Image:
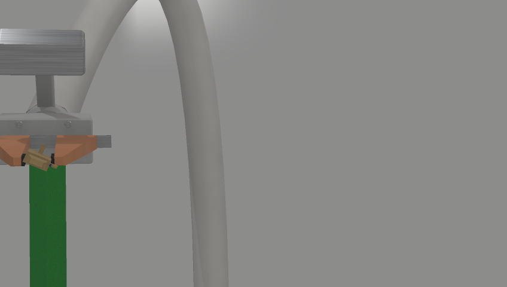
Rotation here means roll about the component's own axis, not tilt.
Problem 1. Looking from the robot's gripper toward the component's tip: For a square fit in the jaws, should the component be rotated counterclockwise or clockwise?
clockwise
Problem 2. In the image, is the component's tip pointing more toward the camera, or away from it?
toward
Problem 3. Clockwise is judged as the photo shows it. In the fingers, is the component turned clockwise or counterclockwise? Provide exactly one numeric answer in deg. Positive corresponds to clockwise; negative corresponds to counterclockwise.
24
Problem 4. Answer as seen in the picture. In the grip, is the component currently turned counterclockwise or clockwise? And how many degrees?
24° clockwise
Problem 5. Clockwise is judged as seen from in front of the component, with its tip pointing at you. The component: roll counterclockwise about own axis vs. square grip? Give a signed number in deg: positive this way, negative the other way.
-24
